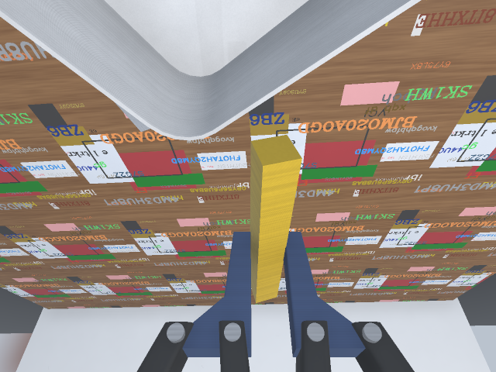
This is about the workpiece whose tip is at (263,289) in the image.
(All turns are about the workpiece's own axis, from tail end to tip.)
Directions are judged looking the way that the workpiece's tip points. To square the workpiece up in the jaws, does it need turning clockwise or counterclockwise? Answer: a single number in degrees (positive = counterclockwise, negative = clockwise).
-16
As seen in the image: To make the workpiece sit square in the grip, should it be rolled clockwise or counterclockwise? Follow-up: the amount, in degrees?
Clockwise, 16°
